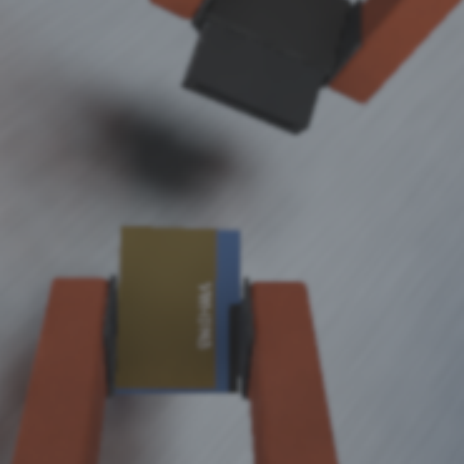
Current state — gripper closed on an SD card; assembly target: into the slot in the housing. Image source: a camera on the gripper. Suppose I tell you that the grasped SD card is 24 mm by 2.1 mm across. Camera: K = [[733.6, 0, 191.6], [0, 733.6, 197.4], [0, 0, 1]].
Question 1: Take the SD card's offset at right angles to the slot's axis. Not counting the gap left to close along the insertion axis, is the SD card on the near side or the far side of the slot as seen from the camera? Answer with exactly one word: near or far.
near
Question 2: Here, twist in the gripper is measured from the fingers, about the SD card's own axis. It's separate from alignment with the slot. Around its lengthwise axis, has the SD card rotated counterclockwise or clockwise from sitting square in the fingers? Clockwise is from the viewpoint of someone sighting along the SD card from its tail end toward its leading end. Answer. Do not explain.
Clockwise
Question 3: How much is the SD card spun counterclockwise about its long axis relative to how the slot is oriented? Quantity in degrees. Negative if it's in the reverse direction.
7
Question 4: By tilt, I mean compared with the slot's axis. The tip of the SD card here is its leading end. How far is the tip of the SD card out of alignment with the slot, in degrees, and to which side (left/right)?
17 degrees, left
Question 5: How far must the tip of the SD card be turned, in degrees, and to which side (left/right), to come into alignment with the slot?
17 degrees, right
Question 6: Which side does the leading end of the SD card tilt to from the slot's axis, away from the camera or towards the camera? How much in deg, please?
5° towards
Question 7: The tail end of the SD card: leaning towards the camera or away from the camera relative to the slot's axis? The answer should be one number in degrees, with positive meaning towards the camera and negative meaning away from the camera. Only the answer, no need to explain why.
-5
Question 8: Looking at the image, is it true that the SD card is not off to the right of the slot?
Yes
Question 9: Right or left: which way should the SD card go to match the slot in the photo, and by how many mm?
Right, 4.8 mm
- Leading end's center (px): (181, 228)
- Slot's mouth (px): (244, 107)
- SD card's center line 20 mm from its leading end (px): (178, 329)
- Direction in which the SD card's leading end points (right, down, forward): [0.02, -0.98, 0.18]
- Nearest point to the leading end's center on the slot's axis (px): (200, 243)
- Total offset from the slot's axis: 9.6 mm
